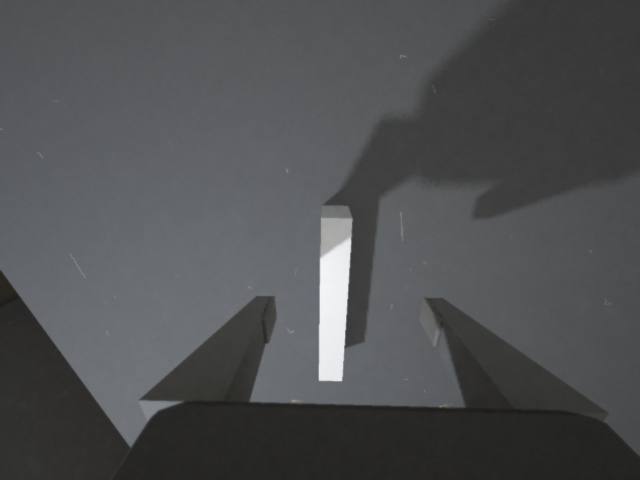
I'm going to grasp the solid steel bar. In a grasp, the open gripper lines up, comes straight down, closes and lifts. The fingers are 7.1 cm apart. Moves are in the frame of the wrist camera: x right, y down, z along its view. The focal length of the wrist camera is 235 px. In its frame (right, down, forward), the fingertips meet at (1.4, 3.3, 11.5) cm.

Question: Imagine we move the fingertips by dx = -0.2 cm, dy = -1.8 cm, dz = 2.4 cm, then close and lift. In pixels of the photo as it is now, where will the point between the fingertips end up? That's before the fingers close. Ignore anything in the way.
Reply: (339, 266)

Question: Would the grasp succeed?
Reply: No

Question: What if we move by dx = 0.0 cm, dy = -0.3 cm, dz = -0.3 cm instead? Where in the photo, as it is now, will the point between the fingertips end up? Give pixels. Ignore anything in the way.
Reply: (348, 302)

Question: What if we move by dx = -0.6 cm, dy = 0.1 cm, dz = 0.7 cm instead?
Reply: (334, 306)

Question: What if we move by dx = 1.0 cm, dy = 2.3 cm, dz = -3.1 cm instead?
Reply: (386, 397)

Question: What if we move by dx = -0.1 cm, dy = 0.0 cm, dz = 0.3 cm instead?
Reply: (344, 305)

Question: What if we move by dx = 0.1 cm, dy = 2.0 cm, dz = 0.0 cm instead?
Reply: (349, 347)

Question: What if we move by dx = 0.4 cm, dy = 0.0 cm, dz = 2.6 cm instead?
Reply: (349, 294)

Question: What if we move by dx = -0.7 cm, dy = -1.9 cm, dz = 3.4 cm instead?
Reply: (331, 262)

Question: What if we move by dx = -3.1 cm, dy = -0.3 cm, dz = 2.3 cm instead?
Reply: (291, 291)
